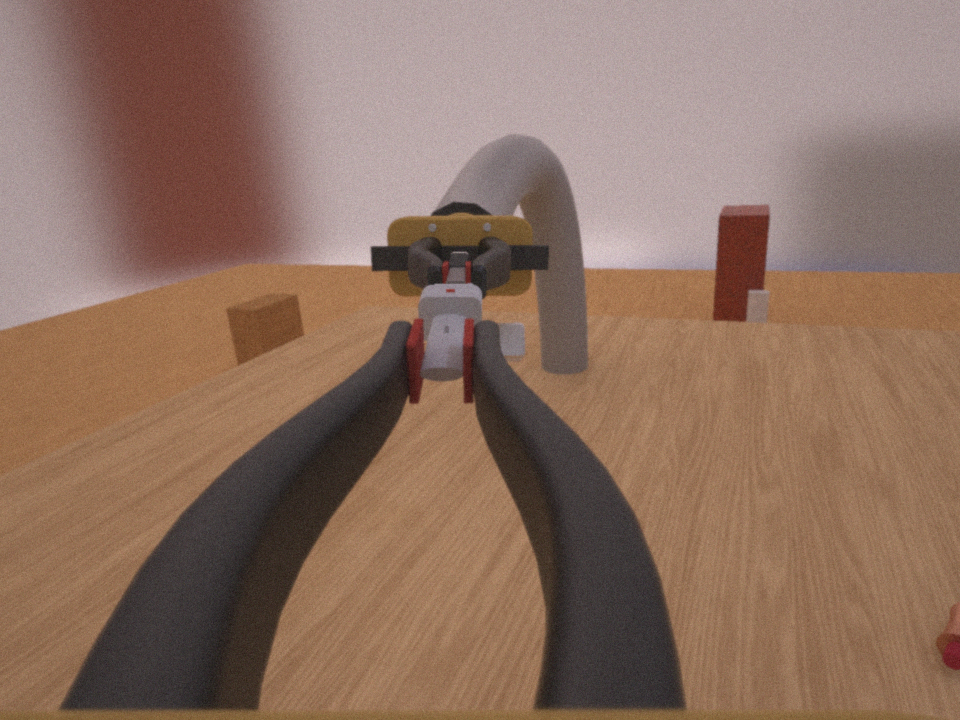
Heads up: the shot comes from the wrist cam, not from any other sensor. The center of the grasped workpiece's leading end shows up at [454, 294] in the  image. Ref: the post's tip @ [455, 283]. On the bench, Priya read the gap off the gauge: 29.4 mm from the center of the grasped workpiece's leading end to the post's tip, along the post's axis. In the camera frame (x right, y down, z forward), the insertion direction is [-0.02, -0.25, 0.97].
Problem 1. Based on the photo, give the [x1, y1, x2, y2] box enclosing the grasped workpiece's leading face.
[434, 283, 473, 304]

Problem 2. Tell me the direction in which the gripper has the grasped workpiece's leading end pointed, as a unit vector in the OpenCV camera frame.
[0.01, -0.38, 0.93]

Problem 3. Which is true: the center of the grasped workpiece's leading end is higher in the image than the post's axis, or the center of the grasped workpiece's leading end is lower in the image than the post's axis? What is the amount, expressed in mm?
0 mm

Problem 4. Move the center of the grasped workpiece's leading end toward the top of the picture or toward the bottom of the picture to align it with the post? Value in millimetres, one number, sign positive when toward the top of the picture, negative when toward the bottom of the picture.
0

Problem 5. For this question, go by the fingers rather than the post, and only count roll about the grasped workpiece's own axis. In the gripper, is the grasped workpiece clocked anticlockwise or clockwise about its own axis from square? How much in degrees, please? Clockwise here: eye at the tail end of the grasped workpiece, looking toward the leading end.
0°

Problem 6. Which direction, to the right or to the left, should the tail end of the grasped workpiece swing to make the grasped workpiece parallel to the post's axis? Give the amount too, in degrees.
Right, 1°

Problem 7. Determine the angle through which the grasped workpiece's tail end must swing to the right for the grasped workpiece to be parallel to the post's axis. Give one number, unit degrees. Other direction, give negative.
1

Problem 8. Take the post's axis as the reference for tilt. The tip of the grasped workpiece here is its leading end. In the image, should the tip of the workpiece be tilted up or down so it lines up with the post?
down

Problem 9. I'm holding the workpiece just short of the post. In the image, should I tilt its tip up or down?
Down

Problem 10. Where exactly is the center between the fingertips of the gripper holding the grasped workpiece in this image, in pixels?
[444, 345]

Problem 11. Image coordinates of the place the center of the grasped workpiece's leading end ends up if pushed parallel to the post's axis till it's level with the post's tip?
[455, 283]
